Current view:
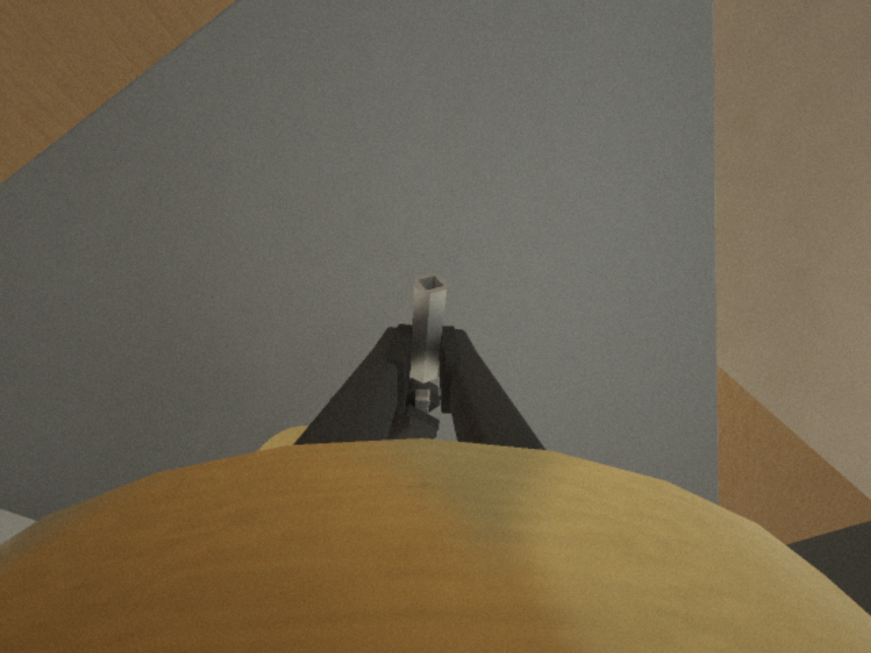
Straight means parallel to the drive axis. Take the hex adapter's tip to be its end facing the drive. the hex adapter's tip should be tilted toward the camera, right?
yes

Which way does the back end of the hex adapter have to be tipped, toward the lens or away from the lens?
Away from the lens

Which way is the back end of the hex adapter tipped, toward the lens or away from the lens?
Toward the lens

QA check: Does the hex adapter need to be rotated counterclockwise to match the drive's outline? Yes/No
No

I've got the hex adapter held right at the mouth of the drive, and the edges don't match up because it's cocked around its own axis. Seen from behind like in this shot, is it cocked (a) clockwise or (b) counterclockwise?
b

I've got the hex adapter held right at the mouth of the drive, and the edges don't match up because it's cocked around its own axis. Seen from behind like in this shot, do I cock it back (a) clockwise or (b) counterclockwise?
a

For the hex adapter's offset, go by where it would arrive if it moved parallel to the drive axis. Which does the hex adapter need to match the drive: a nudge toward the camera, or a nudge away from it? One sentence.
It needs a nudge toward the camera.
